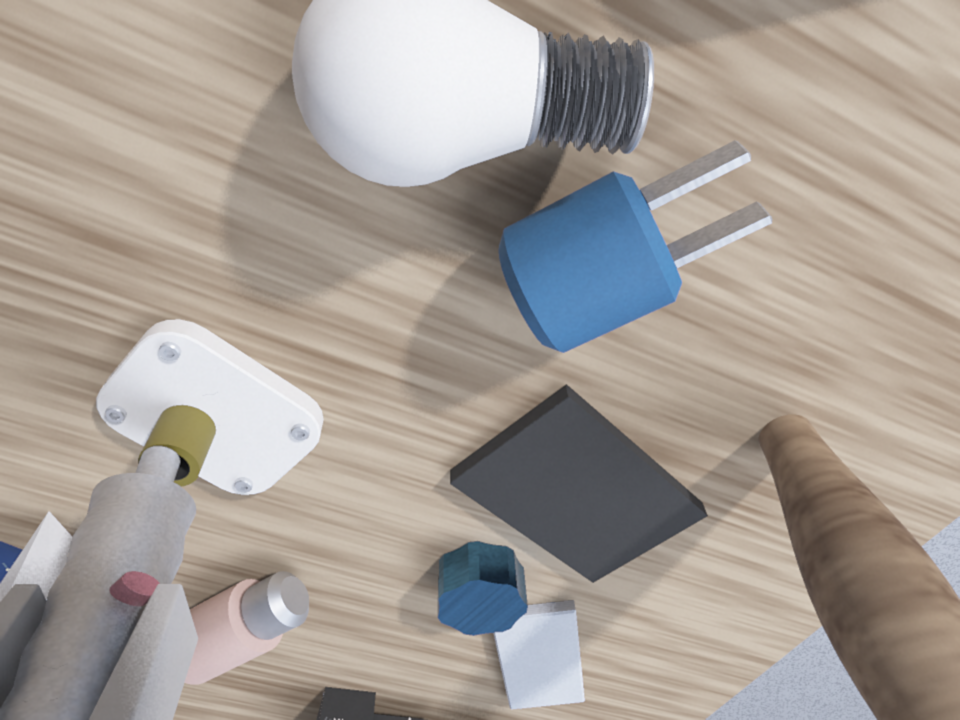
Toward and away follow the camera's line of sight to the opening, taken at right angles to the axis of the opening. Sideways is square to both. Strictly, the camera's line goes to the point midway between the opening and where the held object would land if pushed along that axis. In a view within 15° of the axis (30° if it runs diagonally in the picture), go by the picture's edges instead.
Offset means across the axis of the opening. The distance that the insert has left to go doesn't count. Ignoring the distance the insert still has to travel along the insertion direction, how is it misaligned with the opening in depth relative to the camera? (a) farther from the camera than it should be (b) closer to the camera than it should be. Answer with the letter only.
b

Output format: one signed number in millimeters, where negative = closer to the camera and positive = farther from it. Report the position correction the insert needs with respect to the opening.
4

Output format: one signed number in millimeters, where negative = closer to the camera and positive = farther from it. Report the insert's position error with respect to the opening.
-4

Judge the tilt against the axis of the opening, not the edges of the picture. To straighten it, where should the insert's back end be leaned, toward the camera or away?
It should be leaned toward the camera.

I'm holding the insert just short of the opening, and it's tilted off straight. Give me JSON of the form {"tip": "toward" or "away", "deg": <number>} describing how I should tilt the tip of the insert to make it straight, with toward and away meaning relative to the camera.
{"tip": "away", "deg": 4}

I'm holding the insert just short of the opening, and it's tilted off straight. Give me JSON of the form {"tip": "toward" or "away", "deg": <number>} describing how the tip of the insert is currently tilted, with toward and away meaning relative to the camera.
{"tip": "toward", "deg": 4}

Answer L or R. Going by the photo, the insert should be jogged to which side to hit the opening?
R

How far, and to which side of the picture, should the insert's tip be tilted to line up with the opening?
5° to the right

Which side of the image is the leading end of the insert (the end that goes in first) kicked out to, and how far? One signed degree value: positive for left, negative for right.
5°

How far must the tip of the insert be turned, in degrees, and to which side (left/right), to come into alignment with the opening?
5 degrees, right
